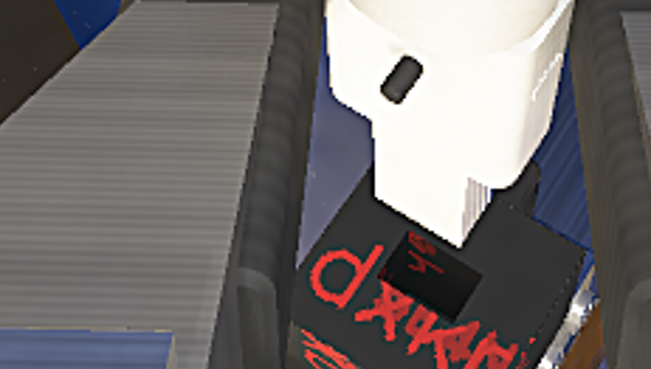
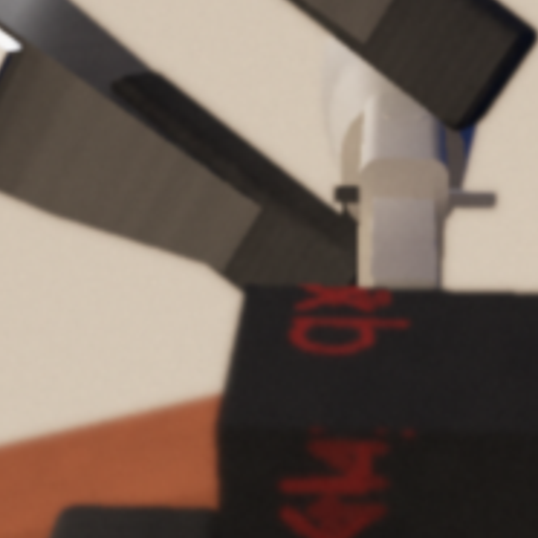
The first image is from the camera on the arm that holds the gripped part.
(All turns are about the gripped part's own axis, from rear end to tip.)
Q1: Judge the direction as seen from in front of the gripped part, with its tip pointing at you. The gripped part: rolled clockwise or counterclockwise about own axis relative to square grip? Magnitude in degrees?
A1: counterclockwise, 31.4°

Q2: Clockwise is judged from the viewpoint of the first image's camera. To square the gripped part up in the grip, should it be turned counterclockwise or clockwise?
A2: counterclockwise

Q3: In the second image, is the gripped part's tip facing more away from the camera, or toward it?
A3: toward

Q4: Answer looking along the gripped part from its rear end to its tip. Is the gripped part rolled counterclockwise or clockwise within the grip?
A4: clockwise
